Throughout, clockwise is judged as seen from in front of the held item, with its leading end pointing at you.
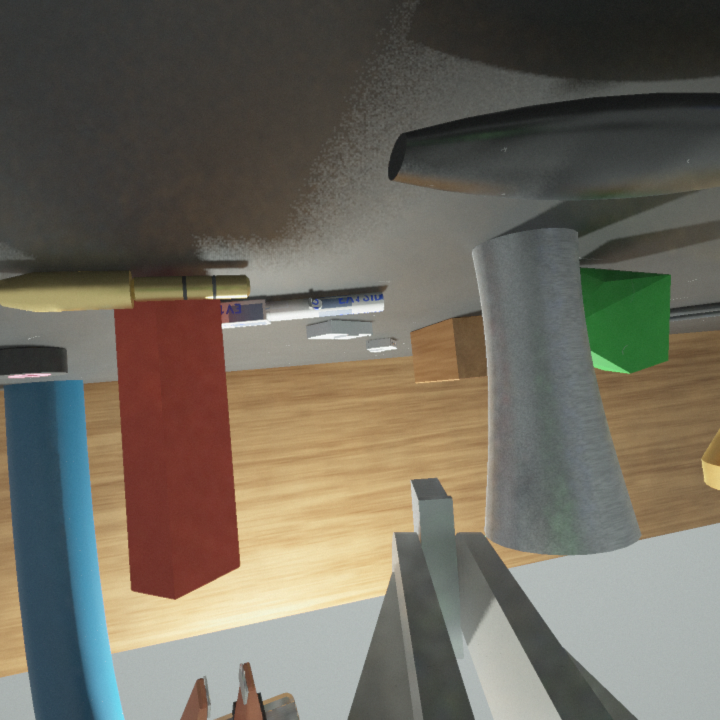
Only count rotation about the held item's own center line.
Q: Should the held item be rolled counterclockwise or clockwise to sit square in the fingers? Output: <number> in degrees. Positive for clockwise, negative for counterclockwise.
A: -4
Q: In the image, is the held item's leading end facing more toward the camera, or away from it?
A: Away
